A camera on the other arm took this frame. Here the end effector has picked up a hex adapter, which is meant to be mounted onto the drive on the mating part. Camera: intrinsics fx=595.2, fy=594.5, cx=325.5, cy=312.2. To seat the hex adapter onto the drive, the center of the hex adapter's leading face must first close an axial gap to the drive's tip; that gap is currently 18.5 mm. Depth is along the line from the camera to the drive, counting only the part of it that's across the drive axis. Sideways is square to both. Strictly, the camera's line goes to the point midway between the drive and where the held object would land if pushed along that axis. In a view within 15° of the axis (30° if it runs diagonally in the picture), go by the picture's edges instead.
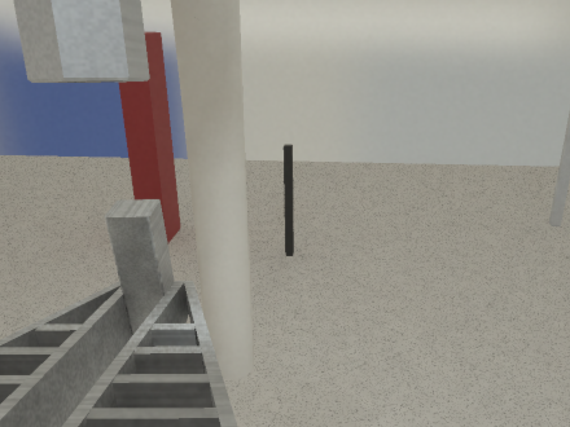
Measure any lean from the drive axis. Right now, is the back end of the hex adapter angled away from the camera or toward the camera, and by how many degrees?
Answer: Away from the camera, 11 degrees
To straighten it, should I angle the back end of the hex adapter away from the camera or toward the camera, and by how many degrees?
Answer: Toward the camera, 11 degrees
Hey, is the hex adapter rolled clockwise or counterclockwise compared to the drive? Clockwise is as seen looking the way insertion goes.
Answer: Clockwise
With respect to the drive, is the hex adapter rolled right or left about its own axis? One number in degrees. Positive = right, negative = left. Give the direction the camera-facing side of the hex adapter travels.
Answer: -3
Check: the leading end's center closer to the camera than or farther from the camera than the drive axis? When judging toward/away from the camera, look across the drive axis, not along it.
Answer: Closer
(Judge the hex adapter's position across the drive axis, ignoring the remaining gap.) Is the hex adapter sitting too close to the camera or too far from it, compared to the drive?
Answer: Too close
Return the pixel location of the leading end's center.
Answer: (91, 81)
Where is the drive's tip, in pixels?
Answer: (133, 208)
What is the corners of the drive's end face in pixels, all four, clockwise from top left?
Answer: (117, 199), (160, 199), (149, 216), (103, 217)
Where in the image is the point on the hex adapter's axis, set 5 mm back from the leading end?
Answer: (84, 33)
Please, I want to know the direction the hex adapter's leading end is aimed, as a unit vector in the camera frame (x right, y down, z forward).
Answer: [0.02, 0.94, 0.35]
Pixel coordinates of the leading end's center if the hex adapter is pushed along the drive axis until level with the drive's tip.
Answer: (123, 229)
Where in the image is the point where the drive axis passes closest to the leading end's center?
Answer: (104, 69)
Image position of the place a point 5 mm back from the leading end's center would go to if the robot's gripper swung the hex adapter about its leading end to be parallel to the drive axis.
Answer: (81, 33)
